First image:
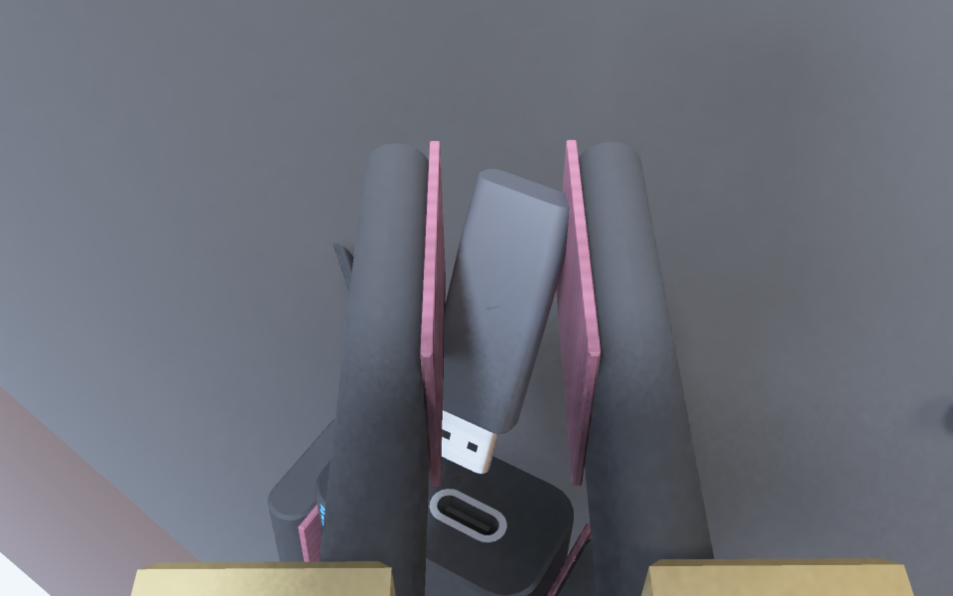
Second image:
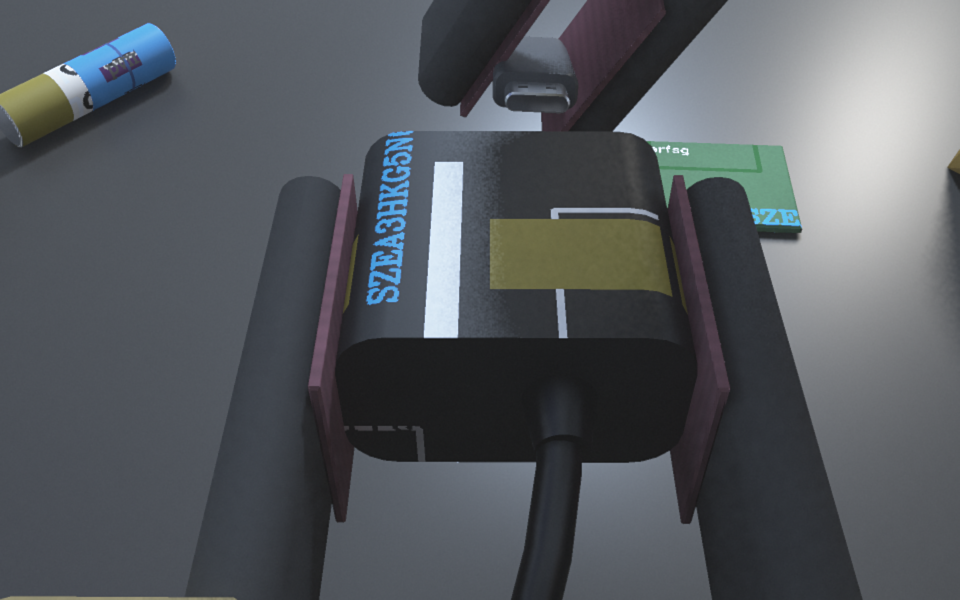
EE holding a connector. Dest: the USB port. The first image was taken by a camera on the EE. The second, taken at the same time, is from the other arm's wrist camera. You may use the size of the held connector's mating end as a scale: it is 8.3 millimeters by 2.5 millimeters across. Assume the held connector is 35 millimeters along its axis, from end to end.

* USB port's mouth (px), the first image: x=467, y=515
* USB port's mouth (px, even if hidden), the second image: x=546, y=189
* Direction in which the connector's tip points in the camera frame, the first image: [-0.22, 0.88, 0.42]
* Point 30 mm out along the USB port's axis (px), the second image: x=537, y=52
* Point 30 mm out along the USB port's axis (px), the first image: x=475, y=364
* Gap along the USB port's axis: 15 mm

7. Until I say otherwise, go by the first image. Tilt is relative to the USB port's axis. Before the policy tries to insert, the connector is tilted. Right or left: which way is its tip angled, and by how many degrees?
Left, 10 degrees

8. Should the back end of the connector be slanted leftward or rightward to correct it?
It should be slanted leftward.

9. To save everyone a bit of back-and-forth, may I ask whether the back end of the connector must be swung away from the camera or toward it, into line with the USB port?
Toward

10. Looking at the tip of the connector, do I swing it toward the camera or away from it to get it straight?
Away
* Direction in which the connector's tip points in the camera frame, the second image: [-0.02, 0.42, -0.91]
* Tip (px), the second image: x=537, y=103
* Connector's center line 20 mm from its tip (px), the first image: x=495, y=314

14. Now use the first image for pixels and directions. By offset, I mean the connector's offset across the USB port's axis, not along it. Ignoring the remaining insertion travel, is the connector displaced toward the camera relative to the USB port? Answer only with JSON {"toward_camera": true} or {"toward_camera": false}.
{"toward_camera": true}
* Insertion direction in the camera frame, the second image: [-0.01, 0.72, -0.70]
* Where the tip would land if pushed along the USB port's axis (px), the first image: x=455, y=525
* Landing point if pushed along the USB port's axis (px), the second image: x=541, y=175
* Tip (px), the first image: x=457, y=458

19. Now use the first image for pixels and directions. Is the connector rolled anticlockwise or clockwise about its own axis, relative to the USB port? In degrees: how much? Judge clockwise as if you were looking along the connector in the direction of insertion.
2 degrees anticlockwise

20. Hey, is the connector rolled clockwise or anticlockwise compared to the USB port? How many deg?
2 degrees anticlockwise
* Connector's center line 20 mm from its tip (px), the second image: x=532, y=71

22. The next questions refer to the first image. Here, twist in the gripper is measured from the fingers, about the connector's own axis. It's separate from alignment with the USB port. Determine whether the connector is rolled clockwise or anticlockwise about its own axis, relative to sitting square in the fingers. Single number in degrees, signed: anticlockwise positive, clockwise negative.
-25

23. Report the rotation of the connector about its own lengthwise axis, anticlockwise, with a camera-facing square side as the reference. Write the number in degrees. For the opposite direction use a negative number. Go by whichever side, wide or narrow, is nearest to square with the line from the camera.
-18
